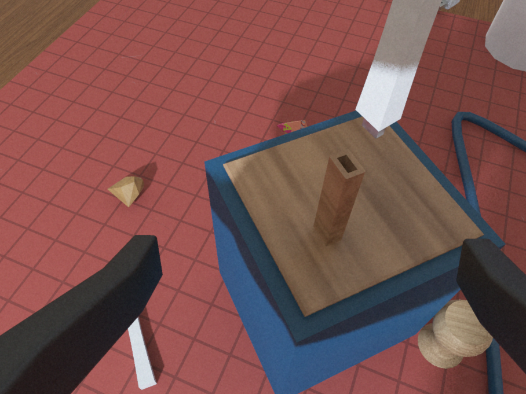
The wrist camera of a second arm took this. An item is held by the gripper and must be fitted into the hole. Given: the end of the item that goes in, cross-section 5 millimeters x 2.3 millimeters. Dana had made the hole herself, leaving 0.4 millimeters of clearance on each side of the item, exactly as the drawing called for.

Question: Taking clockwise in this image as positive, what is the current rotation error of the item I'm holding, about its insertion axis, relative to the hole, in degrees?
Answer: -9°

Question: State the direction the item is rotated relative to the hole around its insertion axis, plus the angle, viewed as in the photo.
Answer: counterclockwise, 9°

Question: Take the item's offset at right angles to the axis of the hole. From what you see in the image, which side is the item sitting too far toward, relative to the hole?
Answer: The right

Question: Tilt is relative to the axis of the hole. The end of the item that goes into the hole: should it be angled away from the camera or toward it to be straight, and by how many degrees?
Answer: Toward the camera, 4°

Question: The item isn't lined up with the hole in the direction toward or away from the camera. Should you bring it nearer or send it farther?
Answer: Farther

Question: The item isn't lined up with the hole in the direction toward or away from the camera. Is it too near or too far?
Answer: Too near

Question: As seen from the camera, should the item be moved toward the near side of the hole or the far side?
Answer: far
